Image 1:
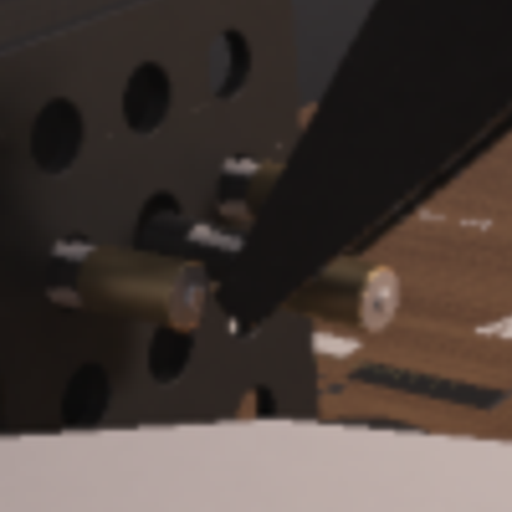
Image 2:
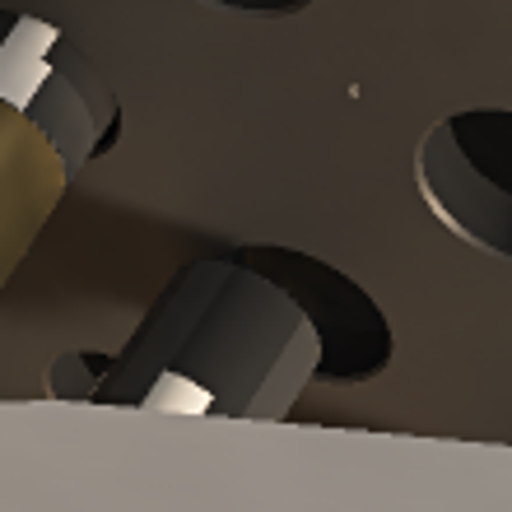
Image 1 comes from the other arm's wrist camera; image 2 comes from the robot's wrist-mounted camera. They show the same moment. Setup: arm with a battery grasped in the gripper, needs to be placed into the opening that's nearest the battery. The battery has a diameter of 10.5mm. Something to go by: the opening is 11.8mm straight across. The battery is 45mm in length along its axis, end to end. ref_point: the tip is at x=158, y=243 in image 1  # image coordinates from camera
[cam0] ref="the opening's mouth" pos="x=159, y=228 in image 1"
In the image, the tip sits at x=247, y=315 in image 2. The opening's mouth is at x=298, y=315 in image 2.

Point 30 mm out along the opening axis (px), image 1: x=309, y=255
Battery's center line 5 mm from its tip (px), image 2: x=209, y=374
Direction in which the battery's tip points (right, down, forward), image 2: [0.50, -0.70, 0.50]
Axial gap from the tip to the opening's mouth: 1 mm
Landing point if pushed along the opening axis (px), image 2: x=256, y=299
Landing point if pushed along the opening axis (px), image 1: x=151, y=241

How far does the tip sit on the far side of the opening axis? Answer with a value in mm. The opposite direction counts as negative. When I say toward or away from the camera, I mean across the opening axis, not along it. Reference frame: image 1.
-1

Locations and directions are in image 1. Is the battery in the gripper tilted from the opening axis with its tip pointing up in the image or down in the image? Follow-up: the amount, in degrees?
3 degrees up

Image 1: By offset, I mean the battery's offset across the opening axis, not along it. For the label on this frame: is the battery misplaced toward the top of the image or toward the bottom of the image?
Bottom

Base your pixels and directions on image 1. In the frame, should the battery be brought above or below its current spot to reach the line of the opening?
Above
